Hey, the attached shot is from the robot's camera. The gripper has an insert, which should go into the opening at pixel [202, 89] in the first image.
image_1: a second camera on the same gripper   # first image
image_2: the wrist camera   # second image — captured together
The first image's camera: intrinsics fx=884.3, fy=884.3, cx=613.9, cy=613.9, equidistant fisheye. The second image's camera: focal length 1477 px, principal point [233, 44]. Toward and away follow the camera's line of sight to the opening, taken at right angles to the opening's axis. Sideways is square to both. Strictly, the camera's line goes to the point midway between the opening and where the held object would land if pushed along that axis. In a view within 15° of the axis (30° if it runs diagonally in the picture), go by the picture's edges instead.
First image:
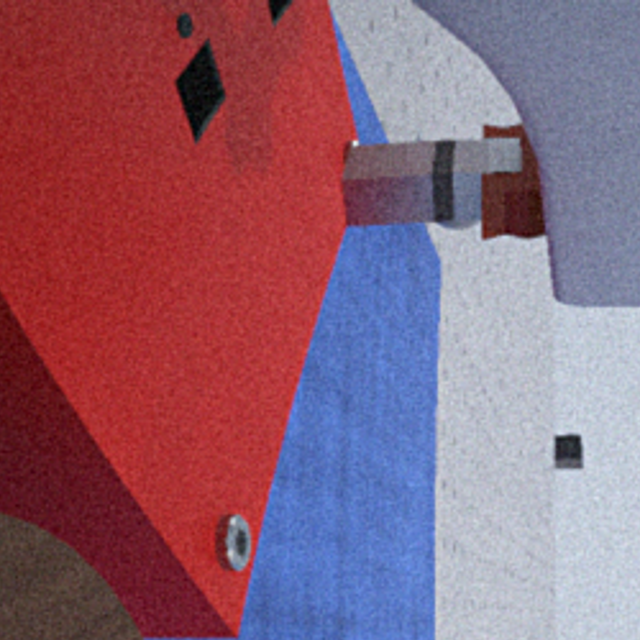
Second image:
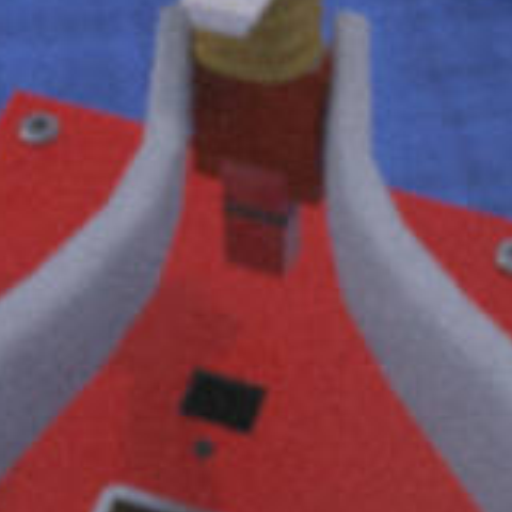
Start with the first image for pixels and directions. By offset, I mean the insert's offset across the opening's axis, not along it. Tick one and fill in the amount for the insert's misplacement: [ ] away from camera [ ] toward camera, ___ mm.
Away from camera, 4.7 mm

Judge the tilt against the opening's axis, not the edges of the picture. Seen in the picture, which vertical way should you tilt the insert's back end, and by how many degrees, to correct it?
Up, 2°

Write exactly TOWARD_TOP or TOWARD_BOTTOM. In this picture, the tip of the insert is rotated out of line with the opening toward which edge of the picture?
TOWARD_TOP

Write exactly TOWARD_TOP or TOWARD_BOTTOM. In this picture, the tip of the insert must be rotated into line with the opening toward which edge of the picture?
TOWARD_BOTTOM

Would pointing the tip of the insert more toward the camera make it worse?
Yes

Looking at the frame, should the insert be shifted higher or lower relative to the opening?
Higher

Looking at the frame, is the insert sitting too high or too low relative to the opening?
Too low
